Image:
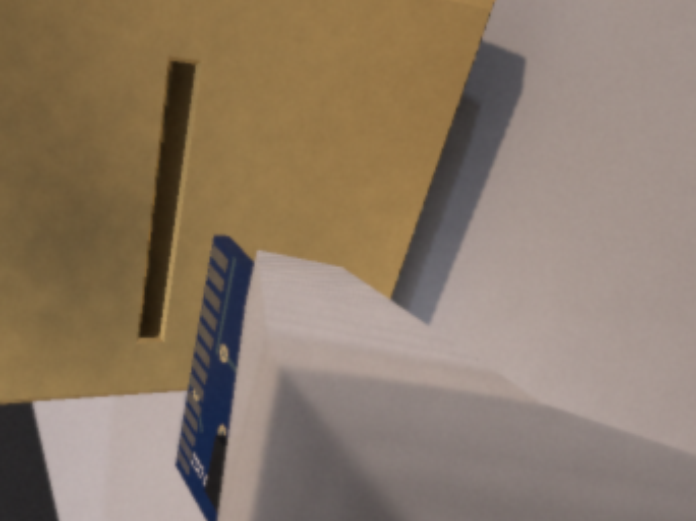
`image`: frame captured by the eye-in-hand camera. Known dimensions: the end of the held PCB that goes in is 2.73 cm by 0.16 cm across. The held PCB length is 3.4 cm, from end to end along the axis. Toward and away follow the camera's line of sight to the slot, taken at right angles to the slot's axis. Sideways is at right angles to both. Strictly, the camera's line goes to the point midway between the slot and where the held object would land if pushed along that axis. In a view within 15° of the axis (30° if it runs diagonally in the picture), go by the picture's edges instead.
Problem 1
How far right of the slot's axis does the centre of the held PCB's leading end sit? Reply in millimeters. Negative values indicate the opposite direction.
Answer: -6.4

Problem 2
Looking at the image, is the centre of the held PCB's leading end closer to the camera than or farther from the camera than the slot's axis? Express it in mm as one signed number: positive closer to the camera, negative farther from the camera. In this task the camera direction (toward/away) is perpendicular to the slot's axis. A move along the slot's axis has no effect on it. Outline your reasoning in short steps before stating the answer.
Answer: Leading end at (198, 362), slot at (165, 218)
Gap along the axis ≈ 10.3 mm
Pushed straight in, it lands at (165, 315)
Its miss has a component of 75.0 px farther from the camera
Scale that way ≈ 8.18 px/mm
Offset = 75.0 / 8.18 = 9.2 mm
Answer: -9.2
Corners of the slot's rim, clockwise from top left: (172, 61), (197, 65), (160, 338), (140, 339)
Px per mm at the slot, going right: 9.7
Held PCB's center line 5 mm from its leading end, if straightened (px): (216, 388)
